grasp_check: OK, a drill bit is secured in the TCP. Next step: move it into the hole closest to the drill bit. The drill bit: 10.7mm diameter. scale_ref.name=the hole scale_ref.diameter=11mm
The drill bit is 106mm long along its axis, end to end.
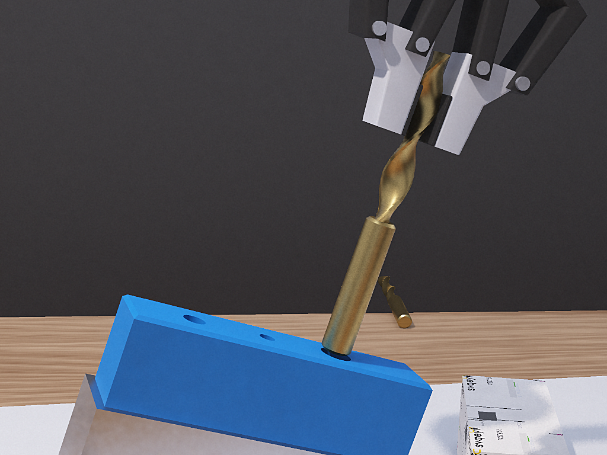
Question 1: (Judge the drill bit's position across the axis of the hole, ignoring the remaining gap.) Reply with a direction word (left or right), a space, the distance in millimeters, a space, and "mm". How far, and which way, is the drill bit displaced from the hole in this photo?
left 0.7 mm
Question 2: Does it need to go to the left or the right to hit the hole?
right
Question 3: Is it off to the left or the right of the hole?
left
